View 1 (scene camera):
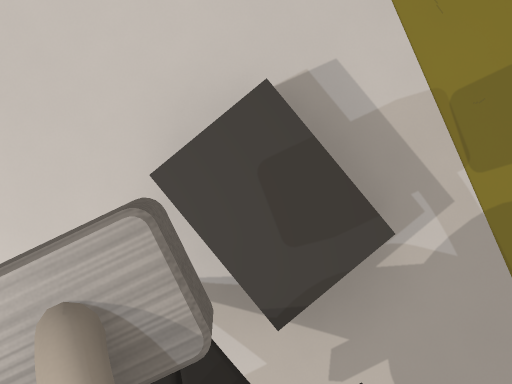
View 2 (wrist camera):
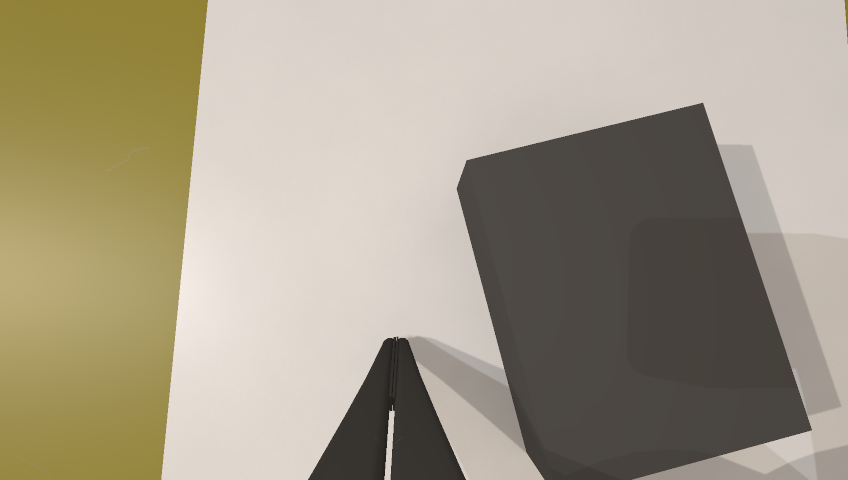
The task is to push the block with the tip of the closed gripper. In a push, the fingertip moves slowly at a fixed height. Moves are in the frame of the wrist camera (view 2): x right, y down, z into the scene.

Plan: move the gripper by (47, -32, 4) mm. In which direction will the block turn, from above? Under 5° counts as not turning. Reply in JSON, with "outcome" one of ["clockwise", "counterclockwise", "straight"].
{"outcome": "clockwise"}

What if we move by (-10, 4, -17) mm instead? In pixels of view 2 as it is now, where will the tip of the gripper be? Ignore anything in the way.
(352, 375)

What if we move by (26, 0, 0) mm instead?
(486, 343)

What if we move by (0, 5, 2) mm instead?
(396, 357)

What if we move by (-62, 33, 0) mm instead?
(177, 459)

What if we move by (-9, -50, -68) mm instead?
(299, 85)
